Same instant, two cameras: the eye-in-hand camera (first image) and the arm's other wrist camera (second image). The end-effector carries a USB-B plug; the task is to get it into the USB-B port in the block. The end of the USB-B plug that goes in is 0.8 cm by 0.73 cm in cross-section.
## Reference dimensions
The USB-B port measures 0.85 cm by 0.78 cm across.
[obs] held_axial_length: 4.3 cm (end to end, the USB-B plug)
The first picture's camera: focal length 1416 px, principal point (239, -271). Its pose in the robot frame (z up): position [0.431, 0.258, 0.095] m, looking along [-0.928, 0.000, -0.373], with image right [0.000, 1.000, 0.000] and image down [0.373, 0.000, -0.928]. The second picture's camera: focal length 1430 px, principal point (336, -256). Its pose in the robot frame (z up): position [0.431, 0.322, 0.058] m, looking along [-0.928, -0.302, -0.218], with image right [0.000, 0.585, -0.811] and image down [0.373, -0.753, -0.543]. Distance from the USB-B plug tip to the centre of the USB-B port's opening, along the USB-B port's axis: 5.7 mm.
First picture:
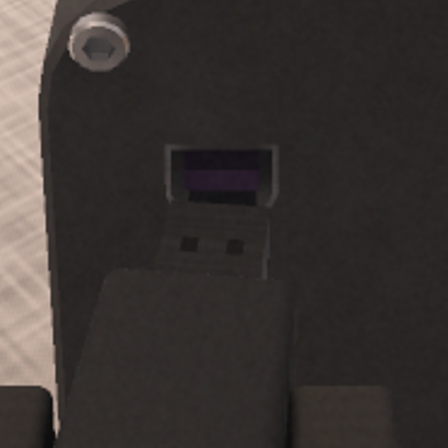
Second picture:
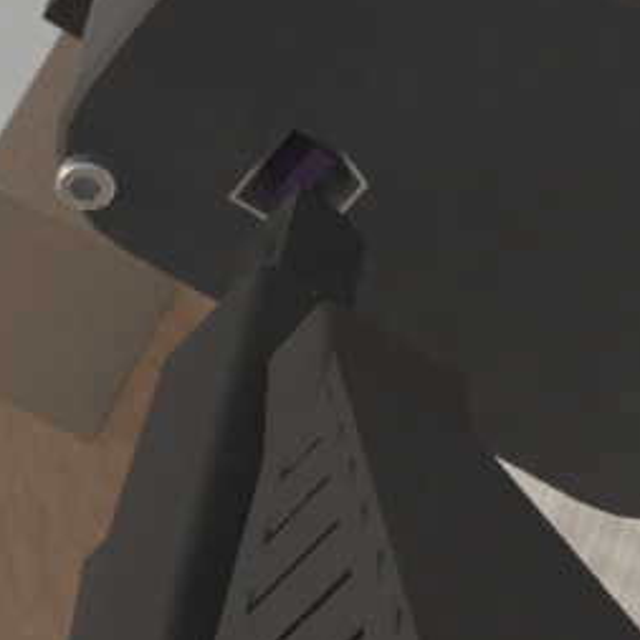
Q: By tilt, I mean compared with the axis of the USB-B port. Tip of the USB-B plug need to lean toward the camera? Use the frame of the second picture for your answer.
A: No
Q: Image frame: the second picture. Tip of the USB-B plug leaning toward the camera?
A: Yes
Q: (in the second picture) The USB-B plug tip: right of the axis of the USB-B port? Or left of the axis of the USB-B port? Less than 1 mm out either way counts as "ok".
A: ok
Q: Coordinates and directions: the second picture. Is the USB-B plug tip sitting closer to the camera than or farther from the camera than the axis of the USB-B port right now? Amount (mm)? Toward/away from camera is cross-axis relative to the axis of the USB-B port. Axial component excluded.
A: 0 mm
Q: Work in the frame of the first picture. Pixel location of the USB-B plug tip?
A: (220, 240)
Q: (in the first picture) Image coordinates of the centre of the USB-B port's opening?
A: (221, 186)
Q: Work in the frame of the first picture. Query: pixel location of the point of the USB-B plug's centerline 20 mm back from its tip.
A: (185, 423)
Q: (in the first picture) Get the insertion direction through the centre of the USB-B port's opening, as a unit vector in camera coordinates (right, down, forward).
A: [0.00, -0.37, 0.93]
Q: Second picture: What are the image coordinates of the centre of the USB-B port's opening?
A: (302, 185)
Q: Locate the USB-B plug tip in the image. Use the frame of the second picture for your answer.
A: (308, 236)
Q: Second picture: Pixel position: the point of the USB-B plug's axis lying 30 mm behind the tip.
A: (227, 587)
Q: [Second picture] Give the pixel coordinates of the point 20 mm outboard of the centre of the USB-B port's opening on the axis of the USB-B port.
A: (296, 373)
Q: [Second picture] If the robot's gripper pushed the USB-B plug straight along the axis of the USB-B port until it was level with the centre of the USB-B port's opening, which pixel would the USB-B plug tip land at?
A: (309, 189)
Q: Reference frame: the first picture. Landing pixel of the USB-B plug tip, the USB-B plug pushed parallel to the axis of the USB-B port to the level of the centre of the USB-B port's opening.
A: (221, 193)
